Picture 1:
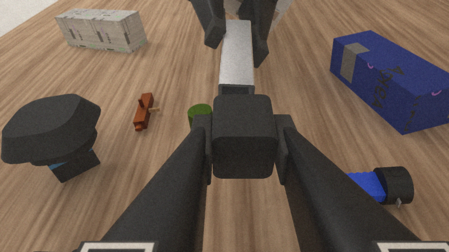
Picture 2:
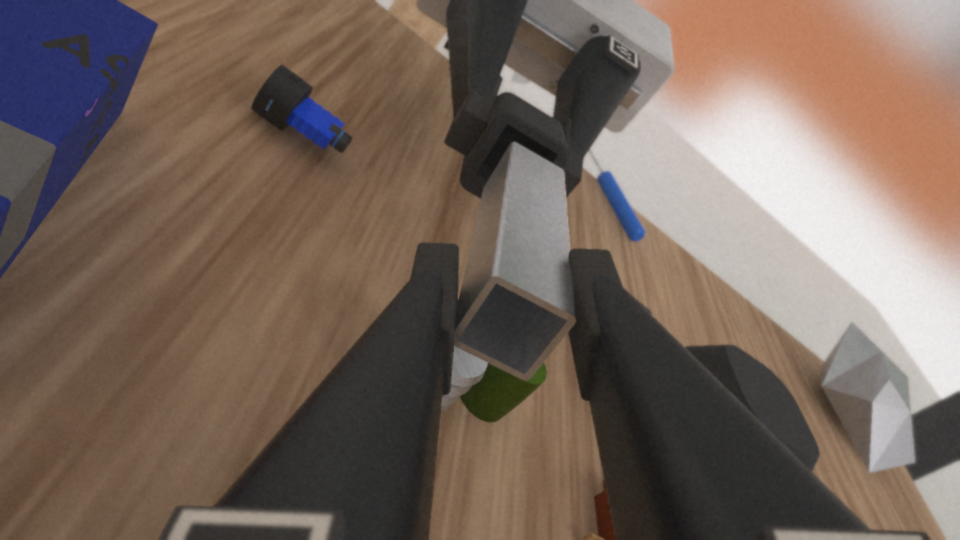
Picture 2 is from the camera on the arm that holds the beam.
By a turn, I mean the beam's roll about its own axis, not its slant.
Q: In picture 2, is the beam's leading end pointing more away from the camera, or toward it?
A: Away
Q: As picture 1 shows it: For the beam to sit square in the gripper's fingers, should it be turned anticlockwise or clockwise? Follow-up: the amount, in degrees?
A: Clockwise, 27 degrees
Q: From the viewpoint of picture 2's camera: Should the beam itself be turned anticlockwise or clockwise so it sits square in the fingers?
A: Anticlockwise
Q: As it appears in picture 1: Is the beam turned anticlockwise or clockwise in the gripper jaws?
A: Anticlockwise
